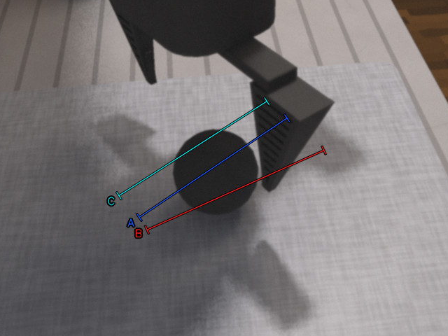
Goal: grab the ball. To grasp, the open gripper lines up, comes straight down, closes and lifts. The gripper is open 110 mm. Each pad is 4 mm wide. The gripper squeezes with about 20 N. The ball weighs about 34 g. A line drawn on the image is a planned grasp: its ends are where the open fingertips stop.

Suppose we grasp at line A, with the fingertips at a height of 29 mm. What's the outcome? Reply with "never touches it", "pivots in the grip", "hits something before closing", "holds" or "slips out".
holds
